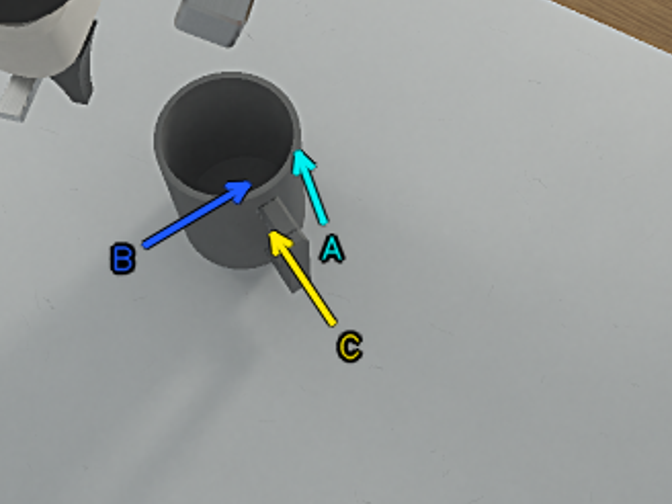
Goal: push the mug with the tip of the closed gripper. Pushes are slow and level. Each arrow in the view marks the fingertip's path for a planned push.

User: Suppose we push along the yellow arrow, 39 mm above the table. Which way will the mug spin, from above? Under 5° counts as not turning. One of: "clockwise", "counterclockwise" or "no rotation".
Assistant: no rotation
